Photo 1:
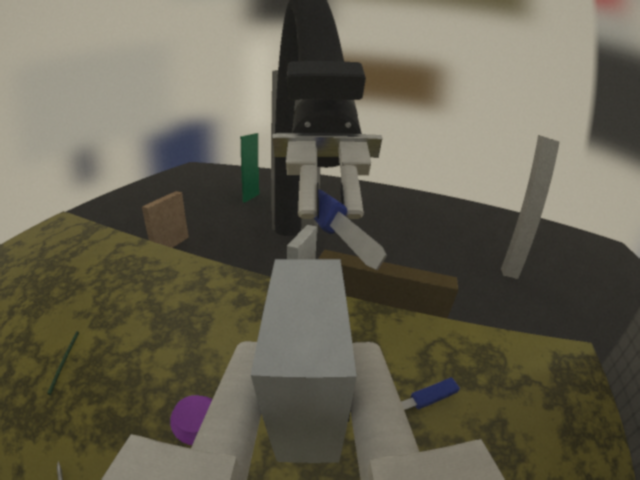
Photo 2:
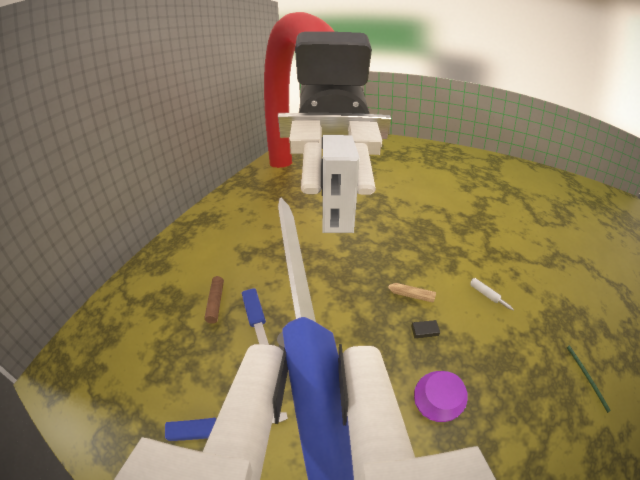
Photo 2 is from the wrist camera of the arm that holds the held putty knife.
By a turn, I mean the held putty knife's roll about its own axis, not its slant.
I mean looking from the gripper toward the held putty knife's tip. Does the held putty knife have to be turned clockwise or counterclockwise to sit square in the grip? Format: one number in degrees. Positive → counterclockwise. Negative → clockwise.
-31

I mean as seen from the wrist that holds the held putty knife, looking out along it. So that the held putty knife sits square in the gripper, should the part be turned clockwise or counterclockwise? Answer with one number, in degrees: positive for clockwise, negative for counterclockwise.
31

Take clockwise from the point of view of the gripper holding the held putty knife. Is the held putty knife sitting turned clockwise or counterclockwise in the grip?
counterclockwise
